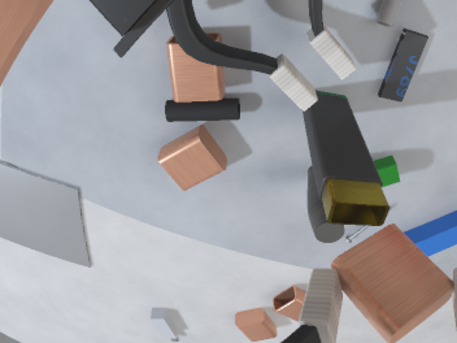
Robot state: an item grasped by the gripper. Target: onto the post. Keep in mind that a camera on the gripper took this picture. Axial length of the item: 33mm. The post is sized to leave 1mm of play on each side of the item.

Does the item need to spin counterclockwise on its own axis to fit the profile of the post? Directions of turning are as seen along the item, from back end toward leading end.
No

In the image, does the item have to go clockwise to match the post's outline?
Yes.

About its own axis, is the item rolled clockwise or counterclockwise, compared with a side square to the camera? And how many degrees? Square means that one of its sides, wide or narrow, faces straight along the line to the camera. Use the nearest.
19° clockwise

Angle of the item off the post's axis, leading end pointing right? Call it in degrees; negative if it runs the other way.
-21

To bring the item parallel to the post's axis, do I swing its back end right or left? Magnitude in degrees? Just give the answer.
21° left

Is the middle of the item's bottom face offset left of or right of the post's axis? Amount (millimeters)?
2.6 mm left

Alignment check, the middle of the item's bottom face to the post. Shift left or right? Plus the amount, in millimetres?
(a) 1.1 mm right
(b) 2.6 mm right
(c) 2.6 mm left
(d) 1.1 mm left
b

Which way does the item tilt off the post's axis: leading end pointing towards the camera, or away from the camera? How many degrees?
15° towards

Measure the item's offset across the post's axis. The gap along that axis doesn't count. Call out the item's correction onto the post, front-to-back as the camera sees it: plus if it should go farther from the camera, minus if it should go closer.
-2.5 mm

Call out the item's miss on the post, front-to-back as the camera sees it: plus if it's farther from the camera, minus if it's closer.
+2.5 mm

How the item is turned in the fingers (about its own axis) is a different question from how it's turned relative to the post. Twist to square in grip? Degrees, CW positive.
-9°

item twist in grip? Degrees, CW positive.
+9°

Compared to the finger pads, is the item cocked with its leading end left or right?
Left

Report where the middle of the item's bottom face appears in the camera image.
x=363, y=251

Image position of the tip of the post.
x=358, y=214

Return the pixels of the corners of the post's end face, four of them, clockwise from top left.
x=332, y=201, x=391, y=205, x=382, y=226, x=326, y=223

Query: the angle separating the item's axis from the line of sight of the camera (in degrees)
68

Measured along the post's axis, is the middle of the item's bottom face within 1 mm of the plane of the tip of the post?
No

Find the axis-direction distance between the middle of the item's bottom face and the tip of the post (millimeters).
16.9

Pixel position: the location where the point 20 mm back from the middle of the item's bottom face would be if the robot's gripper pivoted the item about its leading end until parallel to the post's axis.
x=378, y=293

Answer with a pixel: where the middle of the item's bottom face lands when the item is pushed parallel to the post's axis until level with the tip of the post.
x=354, y=220

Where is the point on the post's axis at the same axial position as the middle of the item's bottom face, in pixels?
x=369, y=245
